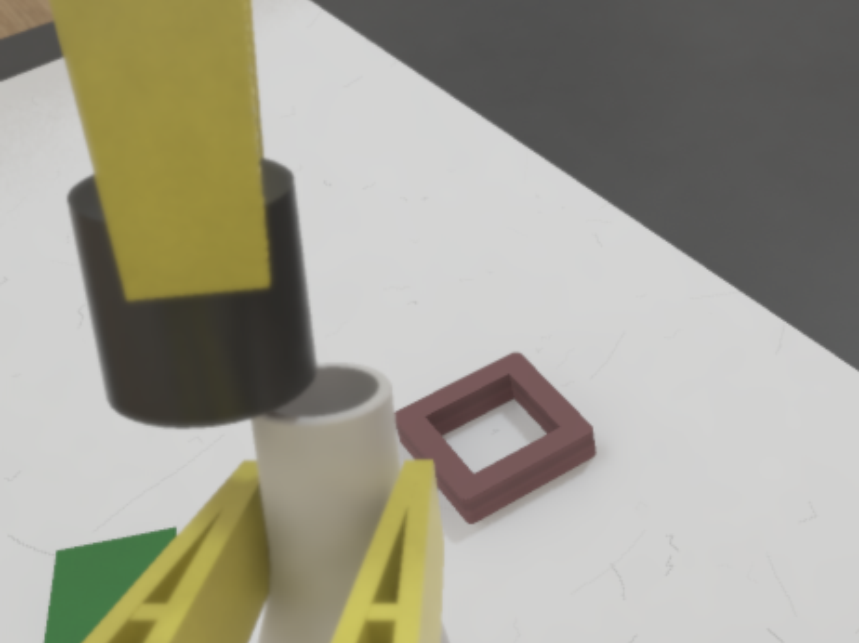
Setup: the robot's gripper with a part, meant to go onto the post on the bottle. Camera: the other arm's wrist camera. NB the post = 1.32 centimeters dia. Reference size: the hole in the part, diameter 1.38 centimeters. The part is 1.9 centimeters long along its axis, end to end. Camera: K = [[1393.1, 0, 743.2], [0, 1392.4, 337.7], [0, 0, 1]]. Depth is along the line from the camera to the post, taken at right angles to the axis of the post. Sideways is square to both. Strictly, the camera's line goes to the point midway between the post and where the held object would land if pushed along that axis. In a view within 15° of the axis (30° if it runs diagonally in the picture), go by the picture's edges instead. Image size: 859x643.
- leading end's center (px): (214, 381)
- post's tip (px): (320, 390)
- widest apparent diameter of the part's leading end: 212 px
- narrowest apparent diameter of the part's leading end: 88 px
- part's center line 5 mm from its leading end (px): (206, 332)
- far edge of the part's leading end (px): (211, 339)
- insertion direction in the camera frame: [-0.02, 0.91, 0.41]
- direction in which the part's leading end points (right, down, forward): [-0.03, 0.90, 0.44]
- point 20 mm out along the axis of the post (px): (296, 191)
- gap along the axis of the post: 2.3 mm
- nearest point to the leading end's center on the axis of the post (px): (318, 369)
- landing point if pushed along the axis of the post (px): (217, 402)
